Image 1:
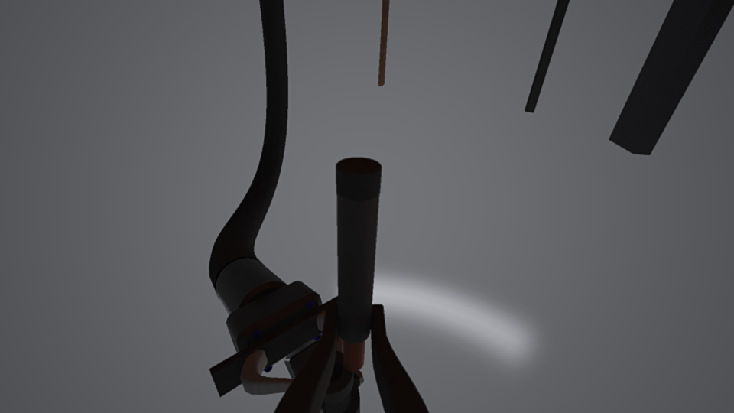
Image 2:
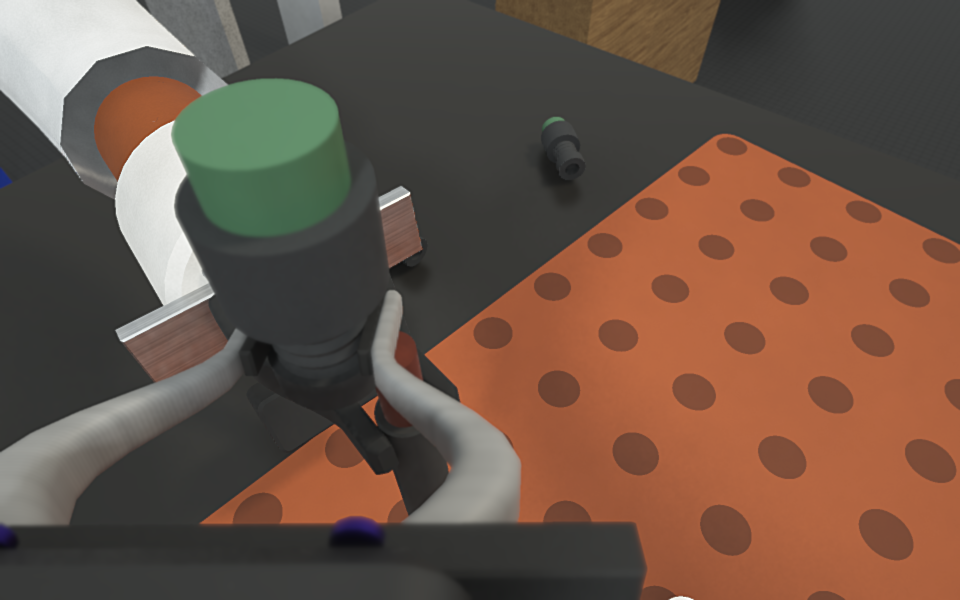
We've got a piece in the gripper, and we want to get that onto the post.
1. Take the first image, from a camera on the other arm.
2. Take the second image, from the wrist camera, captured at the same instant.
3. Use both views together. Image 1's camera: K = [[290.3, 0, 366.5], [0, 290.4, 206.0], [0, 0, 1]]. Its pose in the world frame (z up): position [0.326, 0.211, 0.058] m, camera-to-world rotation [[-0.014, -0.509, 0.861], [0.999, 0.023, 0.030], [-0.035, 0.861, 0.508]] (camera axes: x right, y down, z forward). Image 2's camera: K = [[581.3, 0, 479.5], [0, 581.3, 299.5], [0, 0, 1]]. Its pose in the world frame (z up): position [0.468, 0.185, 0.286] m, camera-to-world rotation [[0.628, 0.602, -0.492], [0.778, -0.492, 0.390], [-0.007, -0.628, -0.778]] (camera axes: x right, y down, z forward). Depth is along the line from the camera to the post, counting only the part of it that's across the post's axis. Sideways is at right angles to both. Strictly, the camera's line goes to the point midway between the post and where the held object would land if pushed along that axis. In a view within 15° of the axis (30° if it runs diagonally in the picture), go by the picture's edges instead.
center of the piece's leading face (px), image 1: (331, 370)
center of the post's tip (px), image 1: (353, 361)
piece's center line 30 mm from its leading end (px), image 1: (334, 404)
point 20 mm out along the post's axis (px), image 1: (352, 385)
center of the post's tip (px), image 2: (390, 351)
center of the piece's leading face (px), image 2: (333, 363)
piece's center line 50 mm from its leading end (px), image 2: (262, 139)
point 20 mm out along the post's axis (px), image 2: (373, 282)
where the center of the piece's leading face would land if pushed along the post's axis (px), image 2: (333, 365)
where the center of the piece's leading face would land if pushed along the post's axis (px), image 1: (331, 369)
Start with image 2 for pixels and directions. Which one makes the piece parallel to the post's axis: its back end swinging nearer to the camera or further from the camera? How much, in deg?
further, 1°
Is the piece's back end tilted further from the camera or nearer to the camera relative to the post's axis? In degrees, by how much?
nearer, 1°
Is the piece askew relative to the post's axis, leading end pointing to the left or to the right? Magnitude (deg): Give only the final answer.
left, 3°
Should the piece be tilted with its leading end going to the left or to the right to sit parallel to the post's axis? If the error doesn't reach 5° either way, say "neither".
neither
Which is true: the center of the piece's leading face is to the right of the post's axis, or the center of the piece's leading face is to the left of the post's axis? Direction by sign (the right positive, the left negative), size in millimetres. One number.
-11.1
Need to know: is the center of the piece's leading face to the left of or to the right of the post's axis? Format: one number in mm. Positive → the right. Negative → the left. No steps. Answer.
-11.1
